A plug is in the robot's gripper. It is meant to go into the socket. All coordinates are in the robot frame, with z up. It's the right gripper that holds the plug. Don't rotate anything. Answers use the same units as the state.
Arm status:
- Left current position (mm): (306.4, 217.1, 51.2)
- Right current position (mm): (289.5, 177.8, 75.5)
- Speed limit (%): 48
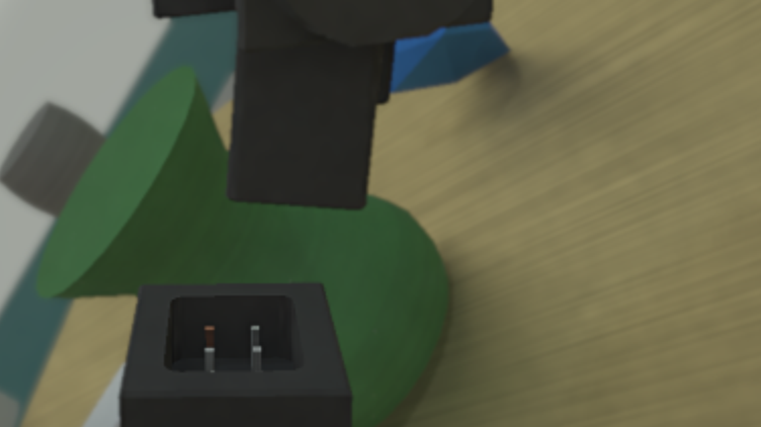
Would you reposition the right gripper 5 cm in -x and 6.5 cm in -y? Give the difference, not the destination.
(-50.0, -65.0, 0.0)
